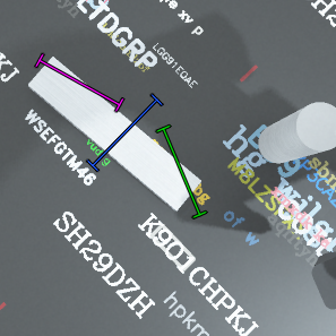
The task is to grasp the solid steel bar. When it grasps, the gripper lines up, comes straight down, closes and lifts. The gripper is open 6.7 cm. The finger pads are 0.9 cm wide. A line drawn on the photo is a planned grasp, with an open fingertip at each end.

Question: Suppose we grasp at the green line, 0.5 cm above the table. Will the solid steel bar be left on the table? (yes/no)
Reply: yes
